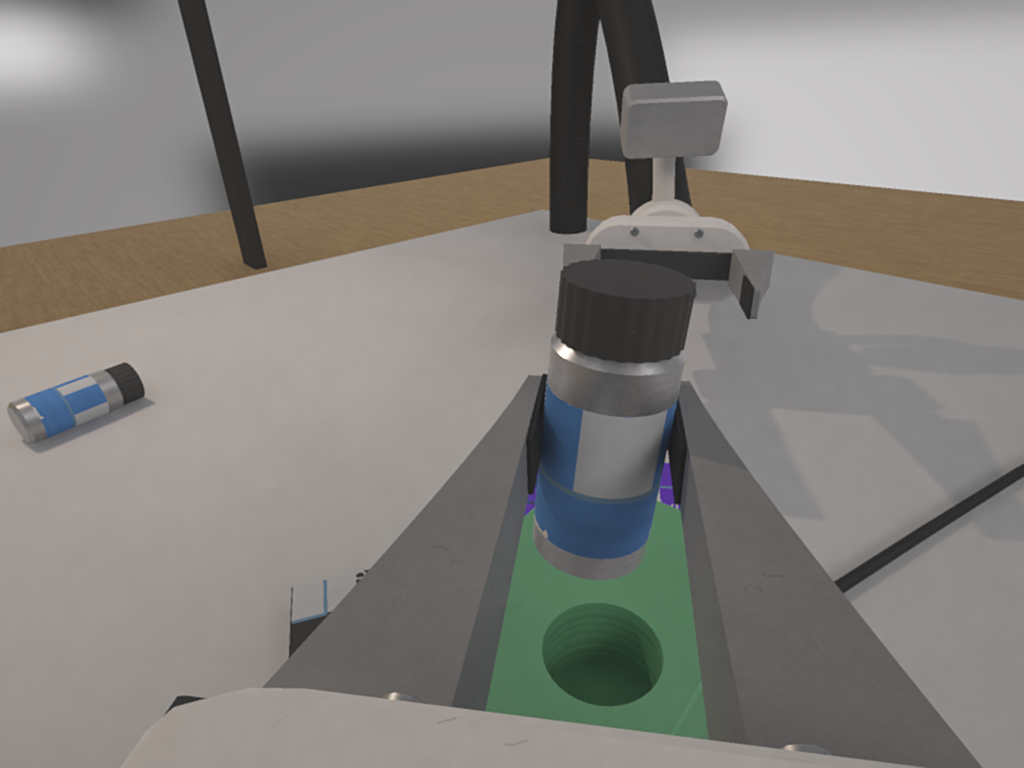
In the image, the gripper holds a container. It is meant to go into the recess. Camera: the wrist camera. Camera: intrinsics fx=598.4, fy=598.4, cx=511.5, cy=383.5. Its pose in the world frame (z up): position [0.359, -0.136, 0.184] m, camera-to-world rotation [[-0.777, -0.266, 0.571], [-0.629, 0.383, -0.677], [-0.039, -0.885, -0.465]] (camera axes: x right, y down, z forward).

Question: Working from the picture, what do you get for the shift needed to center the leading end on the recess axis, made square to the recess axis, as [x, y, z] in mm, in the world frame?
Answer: [-4.1, -1.7, 0.0]

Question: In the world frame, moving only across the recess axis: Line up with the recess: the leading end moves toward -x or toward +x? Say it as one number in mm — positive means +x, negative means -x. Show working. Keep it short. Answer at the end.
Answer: Move to the right ≈ 4.3 mm, along [-0.86, -0.51, 0.00]
Move further from the camera ≈ -0.6 mm, along [0.51, -0.86, 0.00]
x: 4.3 × -0.86 + -0.6 × 0.51 = -4.0 mm
Answer: -4.0

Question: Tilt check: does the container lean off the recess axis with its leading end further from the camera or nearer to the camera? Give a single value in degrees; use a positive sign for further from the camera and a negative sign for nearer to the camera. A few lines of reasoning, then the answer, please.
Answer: If it were straight, the container would be seen about 47° from end-on
It's seen about 49° from end-on
Its top leans 49 - 47 = 2° further from the camera, so its leading end points nearer to the camera
Answer: -2

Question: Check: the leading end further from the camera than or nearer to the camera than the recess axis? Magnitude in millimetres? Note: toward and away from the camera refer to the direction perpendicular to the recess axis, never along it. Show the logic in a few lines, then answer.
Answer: Leading end at (587, 544), recess at (601, 650)
Gap along the axis ≈ 35.3 mm
Pushed straight in, it lands at (585, 646)
Its miss has a component of 2.0 px further from the camera
Scale that way ≈ 3.24 px/mm
Offset = 2.0 / 3.24 = 0.6 mm
Answer: Further, 0.6 mm

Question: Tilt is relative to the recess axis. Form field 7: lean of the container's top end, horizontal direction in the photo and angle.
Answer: Right, 5°

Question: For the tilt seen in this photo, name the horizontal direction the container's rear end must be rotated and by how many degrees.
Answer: Left, 5°

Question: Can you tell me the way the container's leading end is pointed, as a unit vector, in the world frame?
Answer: [0.07, 0.07, -1.00]
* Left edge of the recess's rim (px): (542, 643)
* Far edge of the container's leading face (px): (589, 514)
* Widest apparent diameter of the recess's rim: 123 px
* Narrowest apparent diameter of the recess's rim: 101 px
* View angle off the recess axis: 39 deg
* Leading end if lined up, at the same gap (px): (606, 547)
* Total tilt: 6 deg
